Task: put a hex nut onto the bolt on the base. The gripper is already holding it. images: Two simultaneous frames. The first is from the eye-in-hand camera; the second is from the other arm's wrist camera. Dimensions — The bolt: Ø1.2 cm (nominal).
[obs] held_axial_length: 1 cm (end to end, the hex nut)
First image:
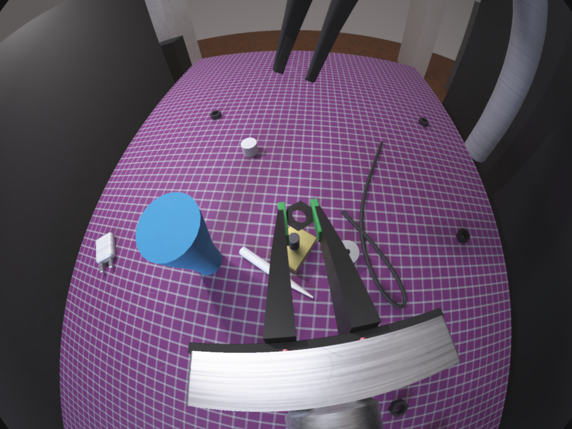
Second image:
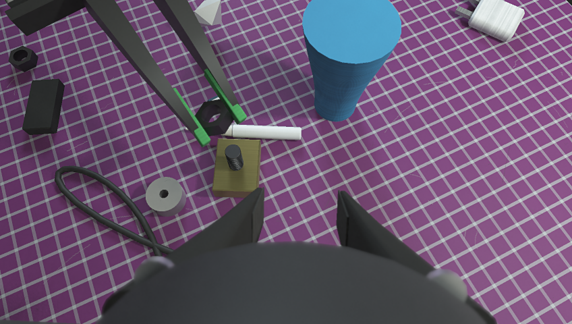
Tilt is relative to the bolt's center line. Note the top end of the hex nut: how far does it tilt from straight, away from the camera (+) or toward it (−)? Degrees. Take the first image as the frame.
-12°
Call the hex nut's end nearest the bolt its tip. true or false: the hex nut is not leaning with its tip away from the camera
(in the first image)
false
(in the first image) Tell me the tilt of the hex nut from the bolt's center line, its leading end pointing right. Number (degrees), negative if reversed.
-11
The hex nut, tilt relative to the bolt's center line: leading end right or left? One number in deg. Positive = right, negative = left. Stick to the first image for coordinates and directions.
-11
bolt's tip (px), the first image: (293, 237)
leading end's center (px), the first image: (298, 217)
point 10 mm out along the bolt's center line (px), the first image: (293, 233)
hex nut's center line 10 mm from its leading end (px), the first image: (300, 214)
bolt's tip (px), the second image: (232, 151)
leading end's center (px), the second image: (217, 122)
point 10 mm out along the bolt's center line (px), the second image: (230, 145)
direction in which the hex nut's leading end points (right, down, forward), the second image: [0.26, 0.45, 0.85]
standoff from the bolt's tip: 45.2 mm
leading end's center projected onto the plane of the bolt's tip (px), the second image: (227, 152)
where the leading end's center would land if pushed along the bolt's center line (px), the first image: (297, 238)
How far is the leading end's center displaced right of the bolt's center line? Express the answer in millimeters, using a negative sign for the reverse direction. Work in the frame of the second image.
-4.0
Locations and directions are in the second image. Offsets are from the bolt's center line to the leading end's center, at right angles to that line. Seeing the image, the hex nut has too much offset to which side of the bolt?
The left
